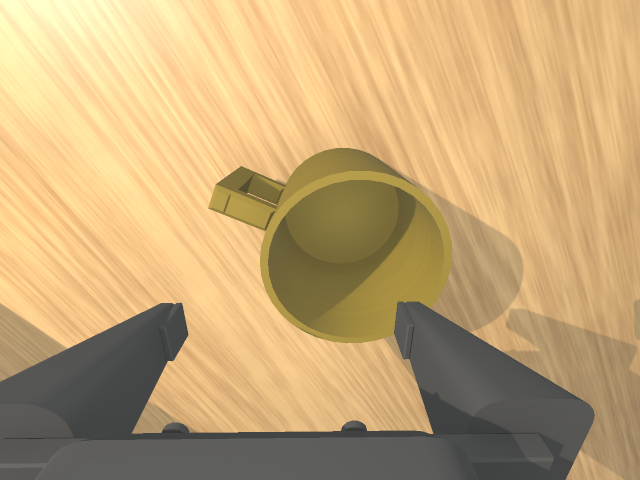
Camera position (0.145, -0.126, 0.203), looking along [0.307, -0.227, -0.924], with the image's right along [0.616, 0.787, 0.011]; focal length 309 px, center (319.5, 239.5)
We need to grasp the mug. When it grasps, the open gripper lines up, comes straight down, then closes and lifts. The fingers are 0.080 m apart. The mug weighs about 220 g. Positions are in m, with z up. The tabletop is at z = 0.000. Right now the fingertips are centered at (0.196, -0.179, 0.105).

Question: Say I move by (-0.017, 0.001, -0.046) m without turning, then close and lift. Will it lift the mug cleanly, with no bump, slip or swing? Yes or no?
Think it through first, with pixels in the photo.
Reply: Open fingertips: (196, 239) and (356, 238)
Their height above the table: 0.060 m
Way in: clear.
The fingers overlap it by 0.024 m from their tips.
Width at the pads: 0.005 m
Once gripped, the pads press on it about 5° from head-on.
Weight: about 220 g
Center of mass: (336, 224), 0.034 m horizontally from the middle of where it's gripped
The pads can hold that.
Answer: Yes
